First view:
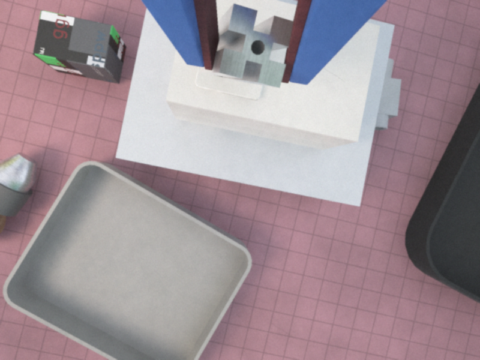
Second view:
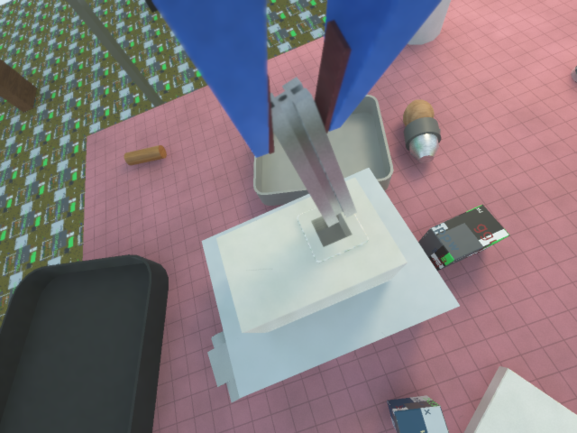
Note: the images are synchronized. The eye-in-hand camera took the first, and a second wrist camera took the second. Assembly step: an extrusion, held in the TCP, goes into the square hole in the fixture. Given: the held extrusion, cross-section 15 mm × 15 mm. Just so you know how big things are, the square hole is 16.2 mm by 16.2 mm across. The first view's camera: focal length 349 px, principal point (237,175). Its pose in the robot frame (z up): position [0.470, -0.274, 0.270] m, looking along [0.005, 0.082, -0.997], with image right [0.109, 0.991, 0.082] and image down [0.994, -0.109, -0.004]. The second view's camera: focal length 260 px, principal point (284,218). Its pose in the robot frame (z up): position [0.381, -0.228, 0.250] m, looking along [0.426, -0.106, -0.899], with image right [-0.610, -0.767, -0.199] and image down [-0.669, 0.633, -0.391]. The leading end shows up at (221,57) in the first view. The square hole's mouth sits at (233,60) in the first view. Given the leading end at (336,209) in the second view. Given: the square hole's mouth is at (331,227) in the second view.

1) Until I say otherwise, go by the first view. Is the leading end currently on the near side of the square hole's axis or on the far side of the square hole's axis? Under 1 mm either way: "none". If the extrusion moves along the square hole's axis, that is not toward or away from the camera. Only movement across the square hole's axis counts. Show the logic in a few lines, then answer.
The first view: leading end at (221,57), square hole at (233,60)
The second view: leading end at (336,209), square hole at (331,227)
Let g be the gap along the axis, d the offset away from the first view's camera, and s the offset to the right in the first view
s ≈ -5.2 mm
In the first view it looks 0.1 mm out along the axis: 0.32 g + 0.94 d + 0.05 s = 0.1
In the second view it looks 8.8 mm out along the axis: 0.36 g - 0.87 d - 0.34 s = 8.8
Solving: g = 11.2 mm, d = -3.4 mm
Answer: near side

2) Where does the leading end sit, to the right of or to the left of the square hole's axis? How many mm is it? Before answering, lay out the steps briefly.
Leading end at (221,57), square hole at (233,60)
Gap along the axis ≈ 11.2 mm
Pushed straight in, it lands at (220,66)
Its miss has a component of 12.0 px left
Scale that way ≈ 2.32 px/mm
Offset = 12.0 / 2.32 = 5.2 mm
Answer: left, 5.2 mm

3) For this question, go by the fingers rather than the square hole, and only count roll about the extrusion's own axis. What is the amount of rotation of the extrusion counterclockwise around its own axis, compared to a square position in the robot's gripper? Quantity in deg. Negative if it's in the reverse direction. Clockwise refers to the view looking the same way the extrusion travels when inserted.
-4

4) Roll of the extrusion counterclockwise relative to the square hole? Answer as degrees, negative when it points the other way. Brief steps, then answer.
Across its leading end, its midline runs from (217,76) to (225,37)
Matched to the square hole, that would run from (217,76) to (225,37)
So it's rolled about 0°
Answer: 0

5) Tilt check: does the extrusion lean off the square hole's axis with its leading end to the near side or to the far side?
far side
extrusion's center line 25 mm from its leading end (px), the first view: (231,54)
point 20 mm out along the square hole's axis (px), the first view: (237,42)
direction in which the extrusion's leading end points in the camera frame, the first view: [-0.17, -0.28, 0.94]
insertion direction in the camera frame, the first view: [-0.08, 0.00, 1.00]
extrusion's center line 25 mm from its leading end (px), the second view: (320,176)
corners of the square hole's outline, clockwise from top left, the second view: (310,220), (338,208), (352,234), (323,247)
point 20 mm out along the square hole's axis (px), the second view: (329,211)
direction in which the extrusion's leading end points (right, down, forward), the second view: [0.42, 0.53, 0.74]
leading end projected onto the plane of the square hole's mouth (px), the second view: (336,218)
